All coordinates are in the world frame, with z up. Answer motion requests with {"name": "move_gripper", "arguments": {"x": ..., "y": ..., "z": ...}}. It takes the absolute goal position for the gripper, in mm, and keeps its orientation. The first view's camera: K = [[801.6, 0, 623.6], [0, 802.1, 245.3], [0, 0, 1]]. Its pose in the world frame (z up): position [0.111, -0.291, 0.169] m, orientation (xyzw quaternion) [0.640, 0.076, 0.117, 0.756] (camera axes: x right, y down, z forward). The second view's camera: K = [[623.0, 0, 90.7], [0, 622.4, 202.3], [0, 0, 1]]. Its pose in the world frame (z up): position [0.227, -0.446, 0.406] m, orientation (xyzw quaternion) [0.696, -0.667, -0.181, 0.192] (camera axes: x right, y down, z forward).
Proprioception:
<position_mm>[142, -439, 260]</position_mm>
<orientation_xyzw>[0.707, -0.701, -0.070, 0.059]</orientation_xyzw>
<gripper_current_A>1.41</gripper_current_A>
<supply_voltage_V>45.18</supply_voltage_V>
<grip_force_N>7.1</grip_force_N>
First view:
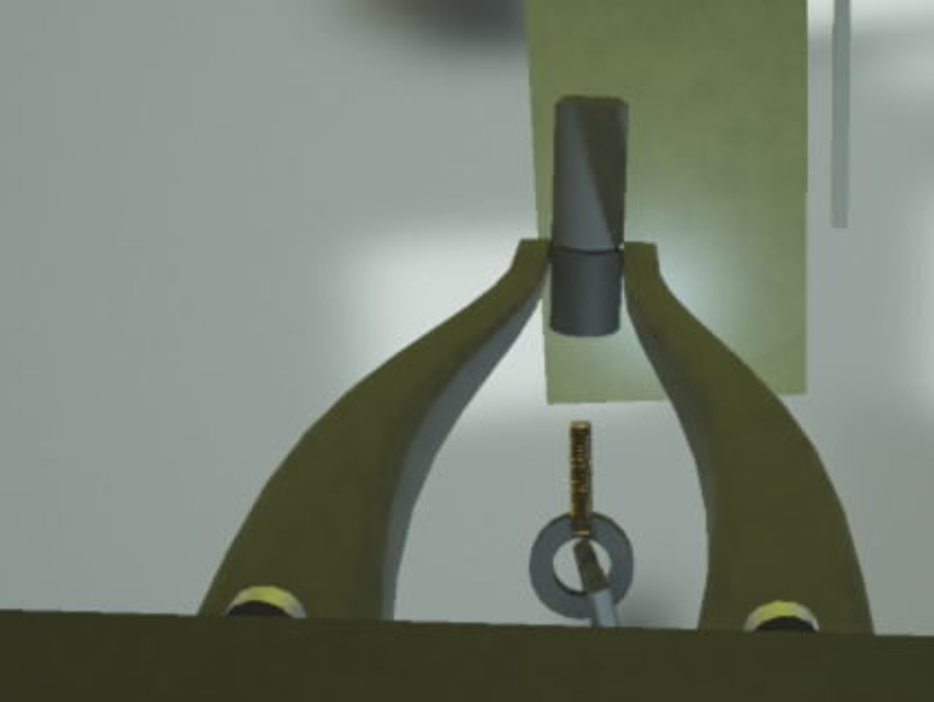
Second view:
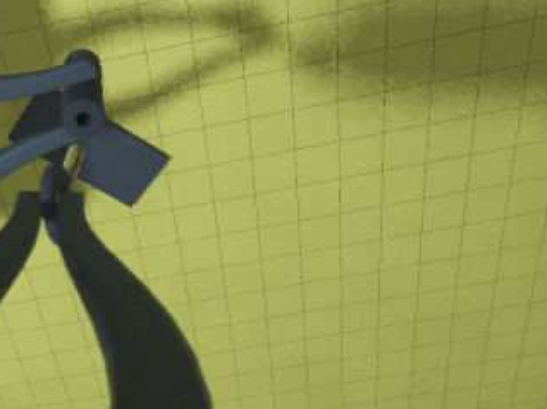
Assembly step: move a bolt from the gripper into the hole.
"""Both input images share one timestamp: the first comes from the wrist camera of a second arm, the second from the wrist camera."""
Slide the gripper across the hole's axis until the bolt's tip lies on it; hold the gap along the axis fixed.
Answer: {"name": "move_gripper", "arguments": {"x": 143, "y": -441, "z": 260}}
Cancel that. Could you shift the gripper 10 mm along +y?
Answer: {"name": "move_gripper", "arguments": {"x": 142, "y": -429, "z": 260}}
